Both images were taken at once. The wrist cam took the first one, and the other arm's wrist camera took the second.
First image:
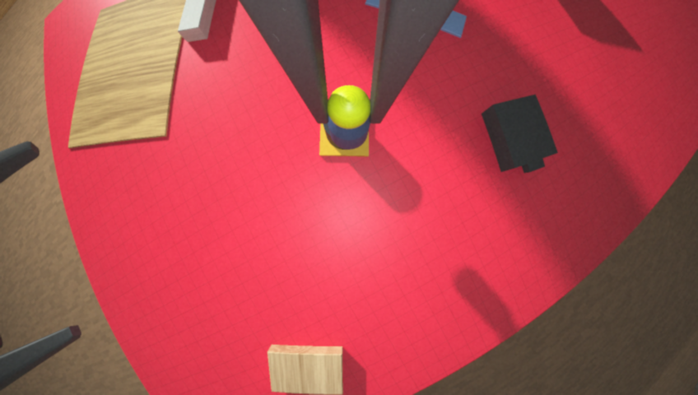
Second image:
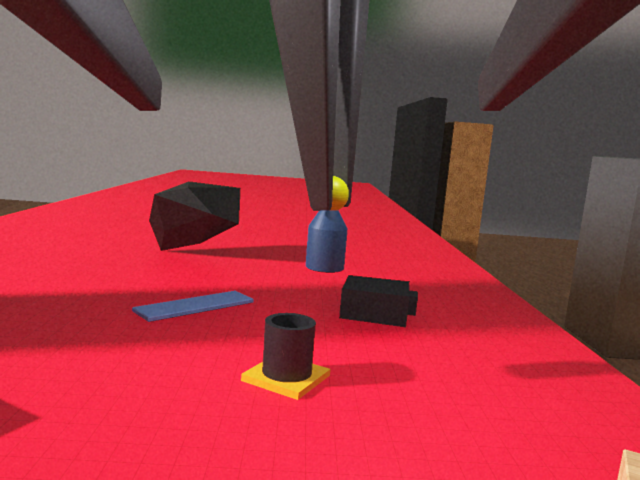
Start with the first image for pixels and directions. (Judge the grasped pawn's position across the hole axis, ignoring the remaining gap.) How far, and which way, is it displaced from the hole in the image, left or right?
2.4 mm right
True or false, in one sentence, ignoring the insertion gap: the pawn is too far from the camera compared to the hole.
False, it is not too far from the camera.
